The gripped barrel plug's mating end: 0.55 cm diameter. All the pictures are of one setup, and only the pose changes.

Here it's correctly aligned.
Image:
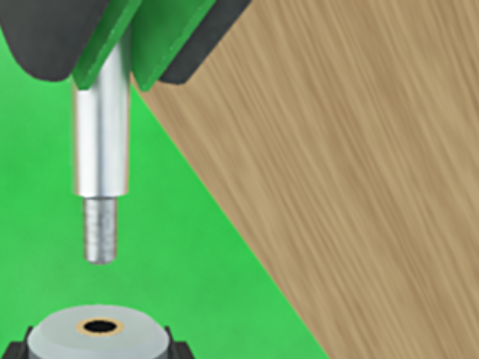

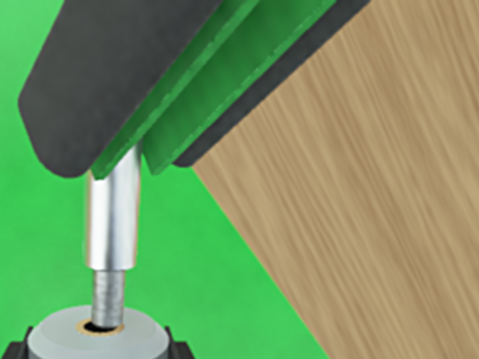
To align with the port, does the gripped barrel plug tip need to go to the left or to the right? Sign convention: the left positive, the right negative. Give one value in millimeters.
+1.2
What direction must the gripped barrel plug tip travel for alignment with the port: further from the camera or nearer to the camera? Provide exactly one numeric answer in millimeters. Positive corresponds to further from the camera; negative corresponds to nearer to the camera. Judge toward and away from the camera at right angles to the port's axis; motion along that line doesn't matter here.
-0.2
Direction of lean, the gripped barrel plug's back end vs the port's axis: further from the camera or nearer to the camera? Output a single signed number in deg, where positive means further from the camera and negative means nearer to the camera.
+1
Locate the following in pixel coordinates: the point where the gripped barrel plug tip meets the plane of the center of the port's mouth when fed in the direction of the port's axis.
(107, 326)

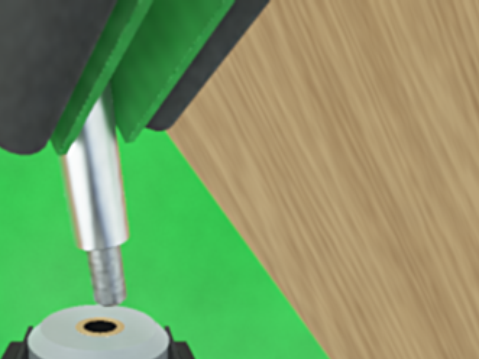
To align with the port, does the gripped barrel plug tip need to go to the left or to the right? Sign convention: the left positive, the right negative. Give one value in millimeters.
+1.9
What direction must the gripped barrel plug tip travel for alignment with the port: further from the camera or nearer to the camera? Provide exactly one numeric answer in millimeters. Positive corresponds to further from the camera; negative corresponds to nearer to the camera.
+1.2
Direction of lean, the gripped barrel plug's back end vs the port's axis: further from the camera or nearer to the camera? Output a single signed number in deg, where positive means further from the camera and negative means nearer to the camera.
-7
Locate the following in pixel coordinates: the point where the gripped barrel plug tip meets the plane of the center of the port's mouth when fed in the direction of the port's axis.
(111, 329)

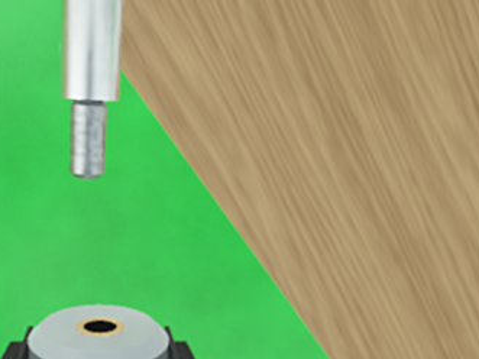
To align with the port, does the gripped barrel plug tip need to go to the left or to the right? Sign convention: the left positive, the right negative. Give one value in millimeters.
-2.0
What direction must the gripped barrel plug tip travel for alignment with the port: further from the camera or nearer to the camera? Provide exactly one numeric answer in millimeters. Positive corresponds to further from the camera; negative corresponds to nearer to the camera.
-2.4
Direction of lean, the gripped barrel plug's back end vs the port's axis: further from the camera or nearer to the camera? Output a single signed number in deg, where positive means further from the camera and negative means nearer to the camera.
-1
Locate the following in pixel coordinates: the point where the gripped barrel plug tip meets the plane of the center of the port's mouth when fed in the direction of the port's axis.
(88, 321)

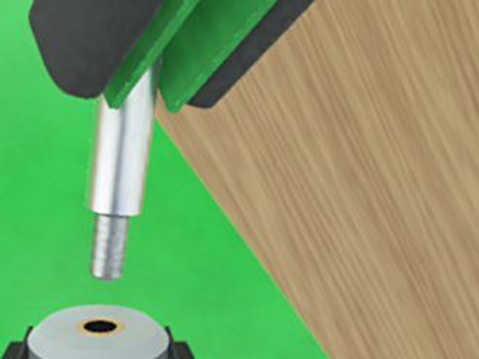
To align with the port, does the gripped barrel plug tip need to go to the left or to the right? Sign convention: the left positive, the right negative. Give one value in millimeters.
+0.8
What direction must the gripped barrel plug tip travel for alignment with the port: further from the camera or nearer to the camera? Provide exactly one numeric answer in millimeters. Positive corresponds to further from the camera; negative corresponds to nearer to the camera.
+1.1
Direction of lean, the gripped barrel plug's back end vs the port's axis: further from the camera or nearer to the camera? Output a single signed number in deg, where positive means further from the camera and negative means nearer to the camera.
+1
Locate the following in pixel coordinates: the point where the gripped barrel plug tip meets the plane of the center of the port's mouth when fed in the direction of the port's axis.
(104, 329)

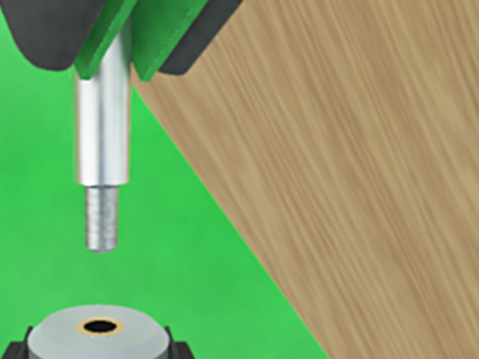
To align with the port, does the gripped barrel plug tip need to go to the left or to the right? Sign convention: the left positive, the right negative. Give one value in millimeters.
+0.2
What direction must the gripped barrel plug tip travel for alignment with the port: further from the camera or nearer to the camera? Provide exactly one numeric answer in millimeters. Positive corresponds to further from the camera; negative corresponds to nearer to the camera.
-2.4
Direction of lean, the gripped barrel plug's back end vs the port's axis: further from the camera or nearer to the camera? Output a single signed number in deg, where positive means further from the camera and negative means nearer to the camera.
0
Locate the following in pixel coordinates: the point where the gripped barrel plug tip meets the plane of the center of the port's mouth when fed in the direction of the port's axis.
(101, 321)

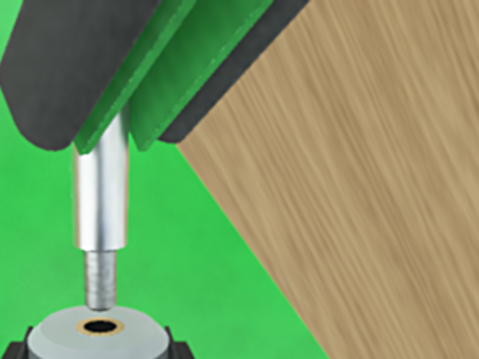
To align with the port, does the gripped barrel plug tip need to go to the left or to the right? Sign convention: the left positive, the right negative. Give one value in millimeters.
0.0
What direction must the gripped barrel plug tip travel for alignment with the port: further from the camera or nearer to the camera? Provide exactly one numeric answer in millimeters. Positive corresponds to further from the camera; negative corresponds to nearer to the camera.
0.0
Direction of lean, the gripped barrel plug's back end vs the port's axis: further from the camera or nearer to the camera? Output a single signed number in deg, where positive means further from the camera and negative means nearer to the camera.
0
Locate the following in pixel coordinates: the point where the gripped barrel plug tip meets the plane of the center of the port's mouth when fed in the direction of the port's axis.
(100, 326)

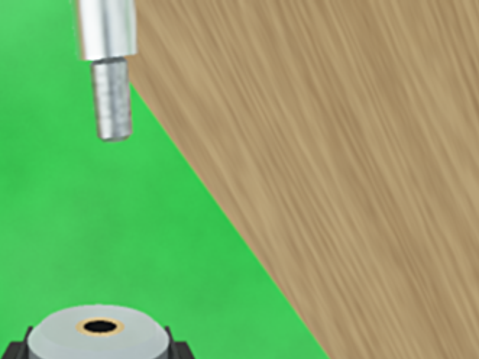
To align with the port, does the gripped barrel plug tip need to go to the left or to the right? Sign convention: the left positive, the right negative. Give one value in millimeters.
+2.3
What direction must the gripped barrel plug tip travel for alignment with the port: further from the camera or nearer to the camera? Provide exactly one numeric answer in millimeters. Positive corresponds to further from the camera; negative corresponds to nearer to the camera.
-2.1
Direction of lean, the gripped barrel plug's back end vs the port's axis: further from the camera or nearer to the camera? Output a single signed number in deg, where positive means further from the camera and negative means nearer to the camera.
-5
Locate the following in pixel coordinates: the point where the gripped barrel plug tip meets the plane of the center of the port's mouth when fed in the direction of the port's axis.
(113, 322)
